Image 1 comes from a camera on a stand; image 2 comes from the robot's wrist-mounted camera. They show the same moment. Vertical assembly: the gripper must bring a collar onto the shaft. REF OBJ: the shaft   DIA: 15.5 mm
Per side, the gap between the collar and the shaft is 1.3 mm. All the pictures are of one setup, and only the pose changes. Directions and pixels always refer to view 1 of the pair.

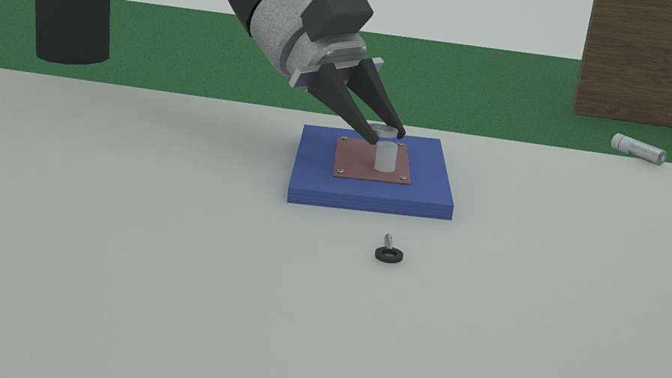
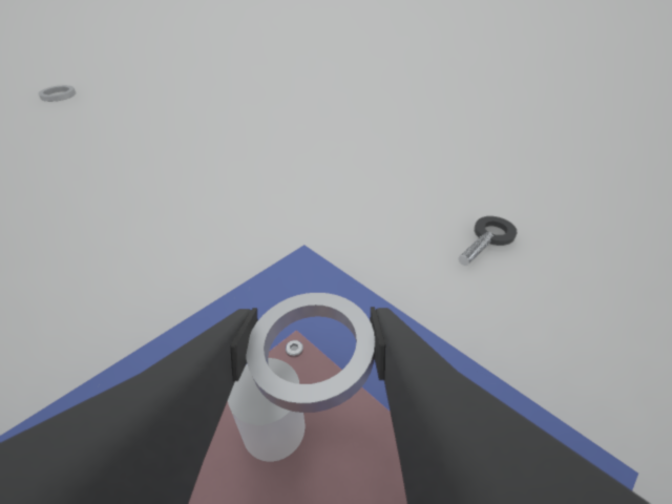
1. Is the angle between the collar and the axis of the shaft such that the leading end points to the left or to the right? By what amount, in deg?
Left, 3°

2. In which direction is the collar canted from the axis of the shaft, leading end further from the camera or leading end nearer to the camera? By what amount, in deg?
Nearer, 4°

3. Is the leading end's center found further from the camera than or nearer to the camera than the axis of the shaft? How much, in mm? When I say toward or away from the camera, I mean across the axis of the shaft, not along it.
Nearer, 9.3 mm
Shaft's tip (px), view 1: [387, 144]

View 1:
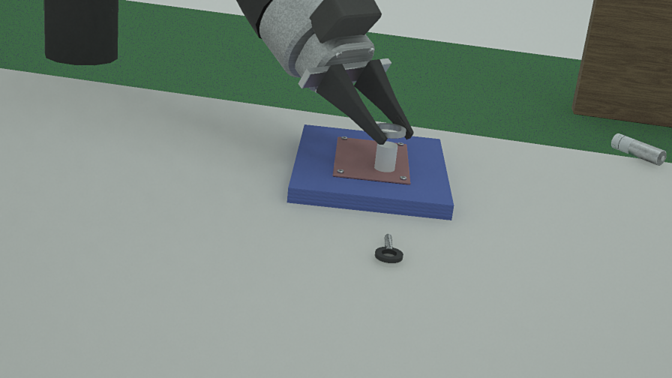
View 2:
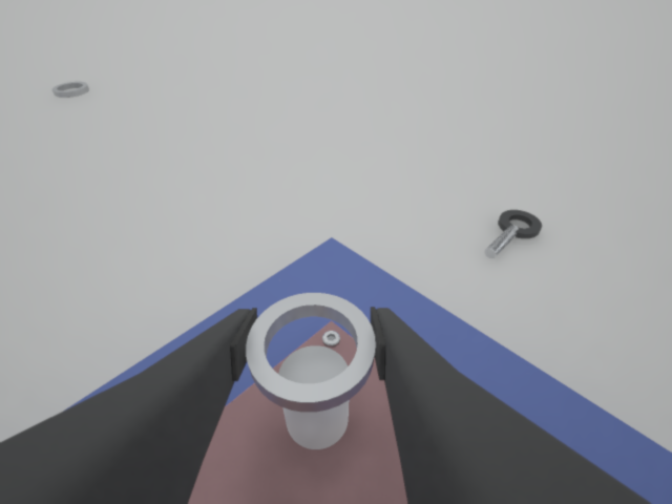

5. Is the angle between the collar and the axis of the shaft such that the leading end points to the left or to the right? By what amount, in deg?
0°

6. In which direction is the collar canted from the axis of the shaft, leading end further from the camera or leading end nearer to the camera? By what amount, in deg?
0°

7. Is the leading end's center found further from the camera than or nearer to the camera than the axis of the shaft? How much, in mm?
0.0 mm
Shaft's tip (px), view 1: [387, 144]

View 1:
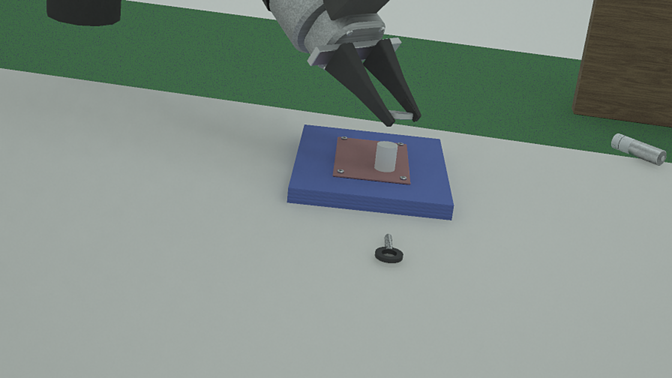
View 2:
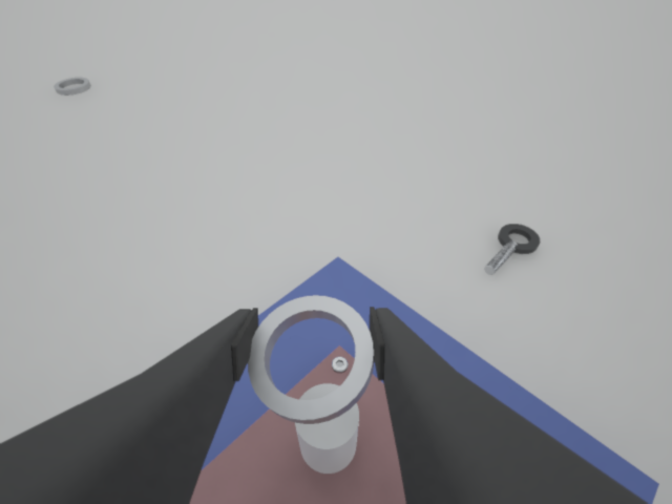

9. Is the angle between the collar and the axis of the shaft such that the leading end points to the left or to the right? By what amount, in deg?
Right, 2°

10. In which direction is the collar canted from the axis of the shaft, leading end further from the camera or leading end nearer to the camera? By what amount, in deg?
Nearer, 12°

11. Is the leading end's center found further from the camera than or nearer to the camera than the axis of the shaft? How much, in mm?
0.0 mm
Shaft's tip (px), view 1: [387, 144]

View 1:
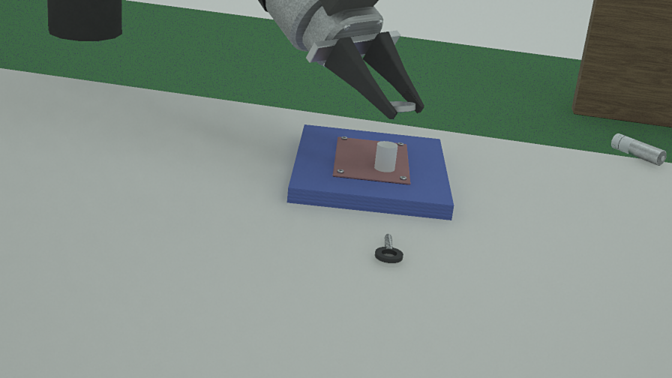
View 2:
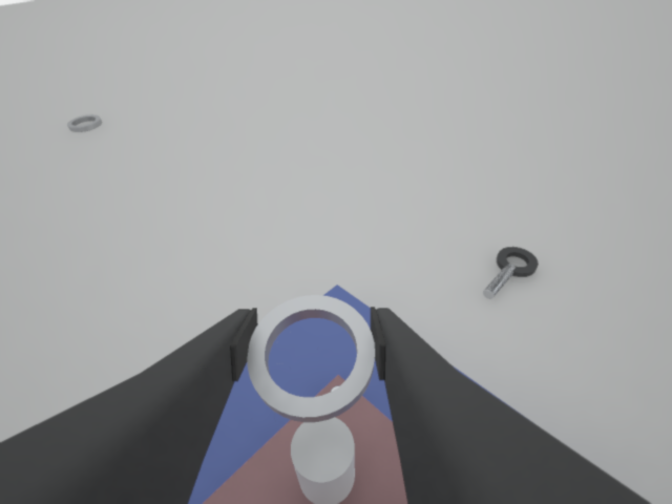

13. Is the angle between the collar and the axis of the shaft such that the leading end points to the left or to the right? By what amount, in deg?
Right, 7°

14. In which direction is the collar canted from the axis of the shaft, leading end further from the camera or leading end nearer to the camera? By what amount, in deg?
Nearer, 7°

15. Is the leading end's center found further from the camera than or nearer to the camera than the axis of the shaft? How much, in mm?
Nearer, 4.0 mm
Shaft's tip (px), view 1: [387, 144]
